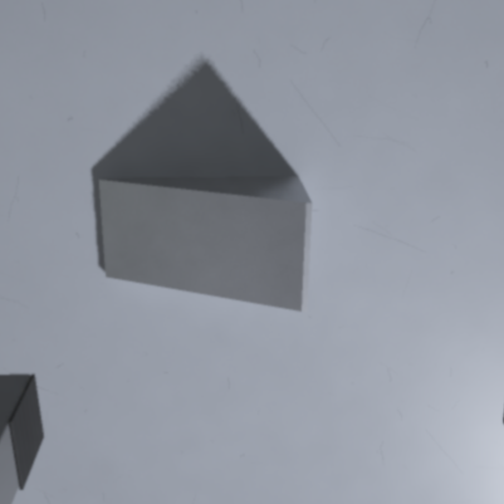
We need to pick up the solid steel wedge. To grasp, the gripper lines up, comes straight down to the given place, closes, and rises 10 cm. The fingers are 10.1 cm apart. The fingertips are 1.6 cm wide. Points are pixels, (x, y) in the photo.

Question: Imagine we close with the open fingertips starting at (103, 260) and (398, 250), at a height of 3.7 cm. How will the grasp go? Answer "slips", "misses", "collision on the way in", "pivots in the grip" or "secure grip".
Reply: misses
